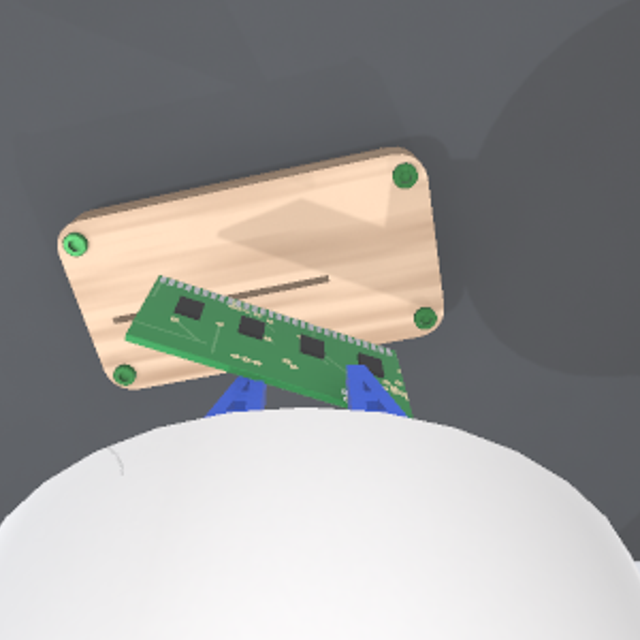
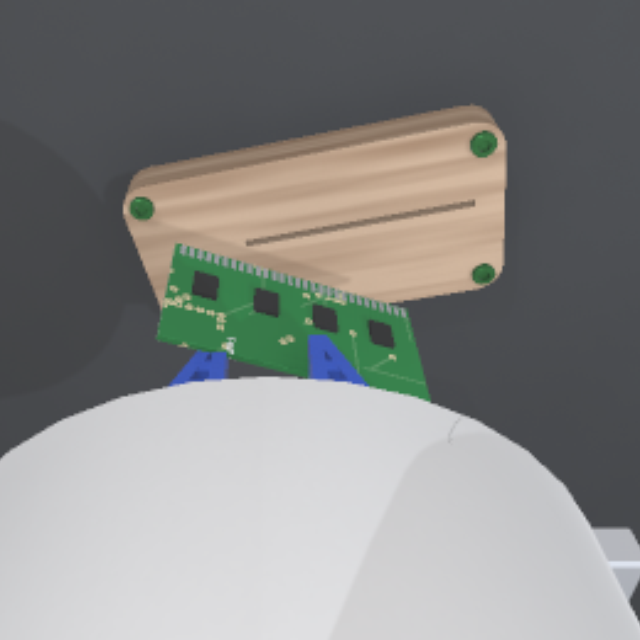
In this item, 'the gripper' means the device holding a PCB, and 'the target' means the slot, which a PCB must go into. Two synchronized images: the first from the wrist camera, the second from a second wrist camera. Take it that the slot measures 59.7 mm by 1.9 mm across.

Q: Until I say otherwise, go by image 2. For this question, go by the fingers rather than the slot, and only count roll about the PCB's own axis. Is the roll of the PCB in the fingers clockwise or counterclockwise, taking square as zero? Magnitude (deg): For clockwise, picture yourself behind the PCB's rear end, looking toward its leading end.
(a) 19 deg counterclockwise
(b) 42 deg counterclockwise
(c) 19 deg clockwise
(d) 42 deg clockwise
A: c
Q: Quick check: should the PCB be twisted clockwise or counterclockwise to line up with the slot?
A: counterclockwise
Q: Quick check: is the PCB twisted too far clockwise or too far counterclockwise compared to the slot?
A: clockwise
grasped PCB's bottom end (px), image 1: (279, 316)
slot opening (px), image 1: (219, 300)
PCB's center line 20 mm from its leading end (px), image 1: (276, 354)
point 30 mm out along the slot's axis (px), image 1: (204, 350)
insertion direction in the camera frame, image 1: [0.00, -0.45, 0.90]
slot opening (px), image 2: (357, 223)
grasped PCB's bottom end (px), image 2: (294, 279)
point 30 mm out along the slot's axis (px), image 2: (371, 294)
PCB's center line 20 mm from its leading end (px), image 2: (297, 333)
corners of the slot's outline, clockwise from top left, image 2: (247, 240), (472, 200), (472, 206), (249, 246)
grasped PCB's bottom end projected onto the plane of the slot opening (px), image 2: (292, 235)
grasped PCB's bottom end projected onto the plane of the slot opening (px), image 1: (282, 287)
